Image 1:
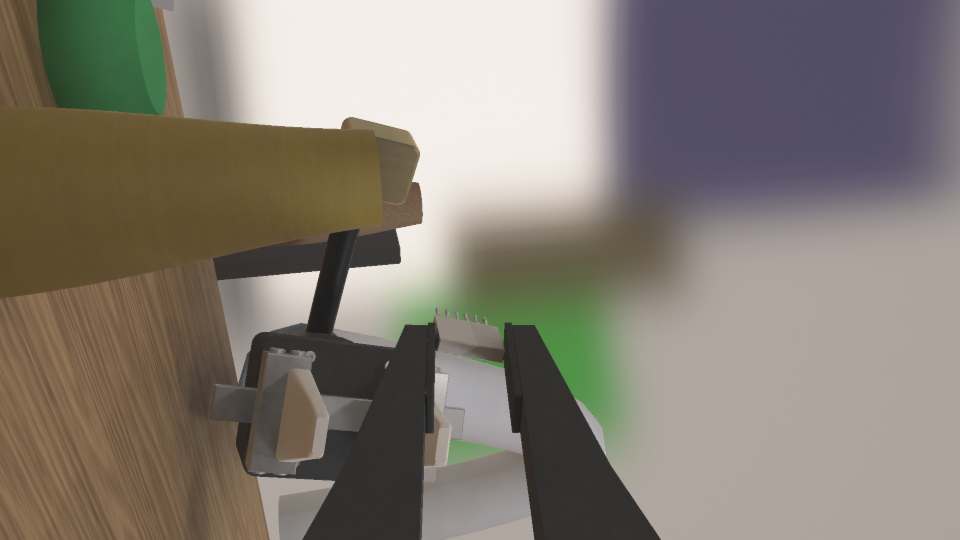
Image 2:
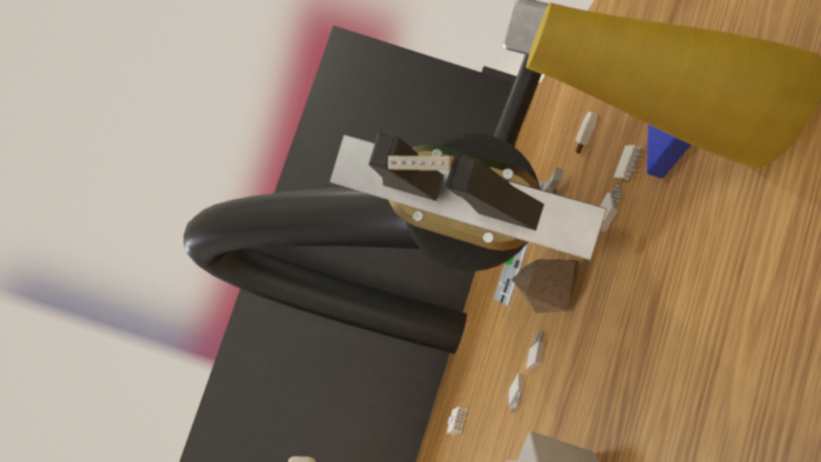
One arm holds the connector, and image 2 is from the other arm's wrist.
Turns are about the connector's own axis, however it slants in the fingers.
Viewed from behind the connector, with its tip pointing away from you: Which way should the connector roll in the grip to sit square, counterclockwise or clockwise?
counterclockwise
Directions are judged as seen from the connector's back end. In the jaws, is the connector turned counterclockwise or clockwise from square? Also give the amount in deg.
clockwise, 15°
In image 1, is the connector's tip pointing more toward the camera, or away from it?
away
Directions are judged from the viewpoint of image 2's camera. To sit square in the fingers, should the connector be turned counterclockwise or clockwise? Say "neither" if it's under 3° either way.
clockwise
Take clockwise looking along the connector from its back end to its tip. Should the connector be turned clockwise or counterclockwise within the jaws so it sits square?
counterclockwise
